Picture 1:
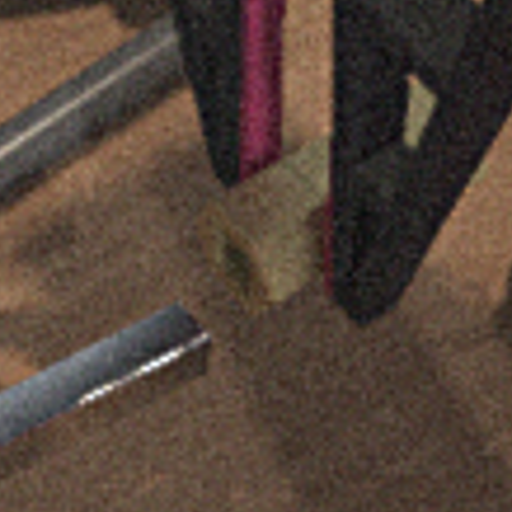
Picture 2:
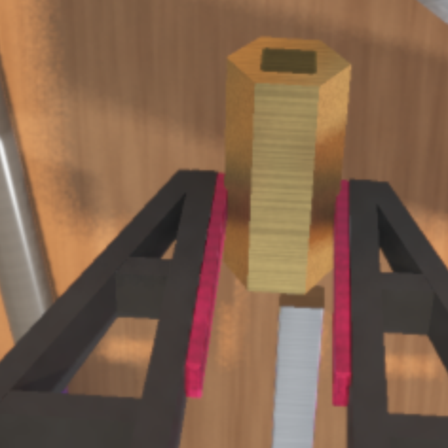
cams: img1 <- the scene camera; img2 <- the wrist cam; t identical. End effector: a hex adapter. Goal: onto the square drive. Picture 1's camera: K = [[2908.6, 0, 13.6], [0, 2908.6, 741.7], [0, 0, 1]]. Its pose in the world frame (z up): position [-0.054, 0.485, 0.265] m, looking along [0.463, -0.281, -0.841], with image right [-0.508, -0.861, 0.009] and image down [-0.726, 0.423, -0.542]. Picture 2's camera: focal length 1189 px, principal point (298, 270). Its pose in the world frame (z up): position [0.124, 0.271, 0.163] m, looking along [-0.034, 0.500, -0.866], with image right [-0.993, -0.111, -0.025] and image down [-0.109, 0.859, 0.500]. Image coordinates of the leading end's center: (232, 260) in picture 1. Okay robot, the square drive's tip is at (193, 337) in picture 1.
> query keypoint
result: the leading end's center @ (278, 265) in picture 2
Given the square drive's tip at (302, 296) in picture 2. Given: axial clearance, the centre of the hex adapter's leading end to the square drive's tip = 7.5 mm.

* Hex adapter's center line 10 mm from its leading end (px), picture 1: (305, 217)
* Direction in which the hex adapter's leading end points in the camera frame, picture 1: [-0.83, 0.51, -0.23]
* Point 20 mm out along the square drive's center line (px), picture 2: (310, 168)
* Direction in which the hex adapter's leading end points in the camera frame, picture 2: [-0.05, 0.82, 0.57]
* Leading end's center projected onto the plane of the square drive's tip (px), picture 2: (275, 312)
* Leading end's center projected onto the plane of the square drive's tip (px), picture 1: (176, 288)
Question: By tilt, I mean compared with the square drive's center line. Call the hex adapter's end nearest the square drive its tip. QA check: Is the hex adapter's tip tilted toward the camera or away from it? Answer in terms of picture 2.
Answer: The tip is tilted 5.0° away from the camera.
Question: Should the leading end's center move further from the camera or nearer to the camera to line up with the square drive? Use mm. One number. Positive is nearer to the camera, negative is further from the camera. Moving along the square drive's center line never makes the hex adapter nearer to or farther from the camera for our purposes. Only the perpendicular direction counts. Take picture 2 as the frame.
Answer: -4.8
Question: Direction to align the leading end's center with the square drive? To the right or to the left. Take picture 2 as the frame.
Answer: Right
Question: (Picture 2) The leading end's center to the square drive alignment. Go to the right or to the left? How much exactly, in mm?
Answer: Right, 3.5 mm
